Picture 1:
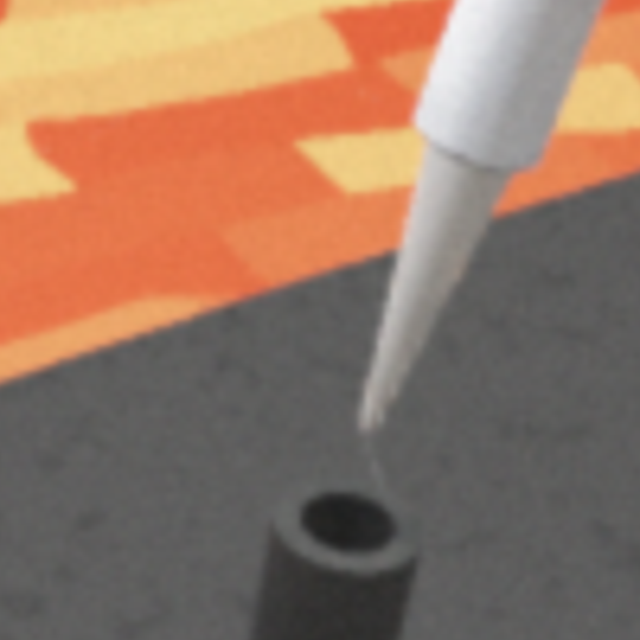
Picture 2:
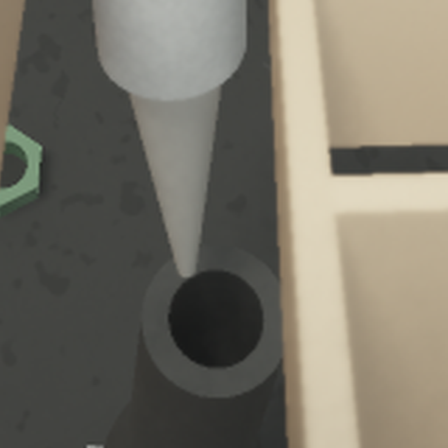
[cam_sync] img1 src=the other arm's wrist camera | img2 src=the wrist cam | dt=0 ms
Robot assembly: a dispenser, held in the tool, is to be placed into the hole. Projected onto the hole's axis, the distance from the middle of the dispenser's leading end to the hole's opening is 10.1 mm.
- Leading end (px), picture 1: (368, 426)
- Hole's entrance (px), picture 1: (348, 522)
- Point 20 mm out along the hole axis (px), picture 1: (380, 373)
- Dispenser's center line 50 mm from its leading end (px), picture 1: (528, 7)
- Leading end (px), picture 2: (186, 268)
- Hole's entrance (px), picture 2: (216, 317)
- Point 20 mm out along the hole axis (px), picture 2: (234, 237)
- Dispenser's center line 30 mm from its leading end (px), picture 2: (174, 77)
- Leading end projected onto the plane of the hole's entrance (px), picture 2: (180, 307)
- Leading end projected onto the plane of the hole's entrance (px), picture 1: (352, 499)
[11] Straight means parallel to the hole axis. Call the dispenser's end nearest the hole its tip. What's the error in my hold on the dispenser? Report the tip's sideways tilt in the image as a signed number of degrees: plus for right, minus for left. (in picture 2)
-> 8.4°
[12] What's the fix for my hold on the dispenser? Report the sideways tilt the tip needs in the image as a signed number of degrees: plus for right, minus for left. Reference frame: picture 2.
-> -8.4°
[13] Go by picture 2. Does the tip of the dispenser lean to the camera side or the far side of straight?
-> It leans to the camera side, by 8.6°.
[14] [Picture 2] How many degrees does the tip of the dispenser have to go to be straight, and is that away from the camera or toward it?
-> 8.6°, away from the camera
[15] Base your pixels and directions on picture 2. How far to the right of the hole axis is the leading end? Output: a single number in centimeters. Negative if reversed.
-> -0.42
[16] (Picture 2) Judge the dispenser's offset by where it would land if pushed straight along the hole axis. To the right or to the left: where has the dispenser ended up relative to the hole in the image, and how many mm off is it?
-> To the left, 4.2 mm
